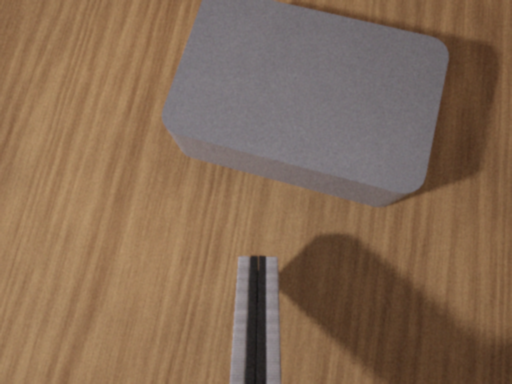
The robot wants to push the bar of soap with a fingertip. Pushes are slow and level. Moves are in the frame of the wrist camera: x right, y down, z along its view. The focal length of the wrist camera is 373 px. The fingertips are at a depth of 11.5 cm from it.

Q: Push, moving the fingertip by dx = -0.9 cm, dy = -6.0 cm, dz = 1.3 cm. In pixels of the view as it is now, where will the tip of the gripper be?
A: [233, 90]

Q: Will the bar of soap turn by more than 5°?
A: Yes.
